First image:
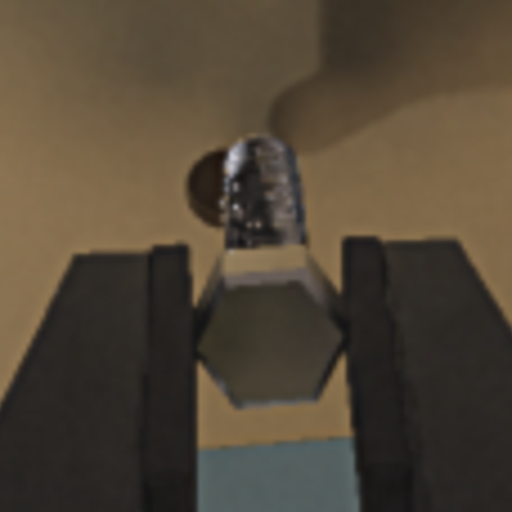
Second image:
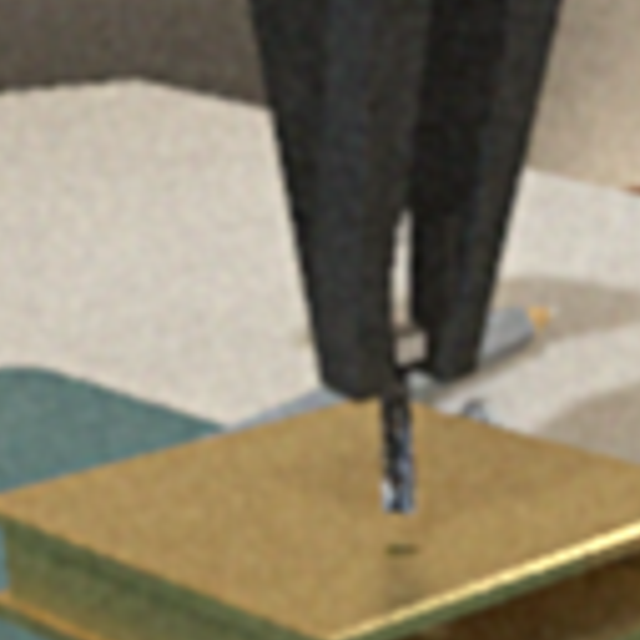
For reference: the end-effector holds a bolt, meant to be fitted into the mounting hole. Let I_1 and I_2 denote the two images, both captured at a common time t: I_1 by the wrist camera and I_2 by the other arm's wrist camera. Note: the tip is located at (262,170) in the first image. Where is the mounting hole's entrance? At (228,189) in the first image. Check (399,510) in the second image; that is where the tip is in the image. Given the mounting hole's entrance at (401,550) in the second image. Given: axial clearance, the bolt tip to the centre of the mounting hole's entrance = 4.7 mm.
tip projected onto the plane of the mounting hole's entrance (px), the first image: (260,145)
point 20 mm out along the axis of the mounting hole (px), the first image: (229,312)
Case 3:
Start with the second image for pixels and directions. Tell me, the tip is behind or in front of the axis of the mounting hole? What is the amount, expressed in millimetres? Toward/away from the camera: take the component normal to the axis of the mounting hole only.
behind, 3.7 mm
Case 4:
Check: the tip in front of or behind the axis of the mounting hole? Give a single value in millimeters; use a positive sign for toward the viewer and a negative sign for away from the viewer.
-3.7
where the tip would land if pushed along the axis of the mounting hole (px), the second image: (401,541)
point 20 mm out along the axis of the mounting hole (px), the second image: (395,413)
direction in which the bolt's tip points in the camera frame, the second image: [0.02, 0.93, 0.37]
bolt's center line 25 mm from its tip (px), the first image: (269,331)
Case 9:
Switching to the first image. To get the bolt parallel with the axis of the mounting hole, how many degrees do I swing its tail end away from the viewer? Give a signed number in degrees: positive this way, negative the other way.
0.0
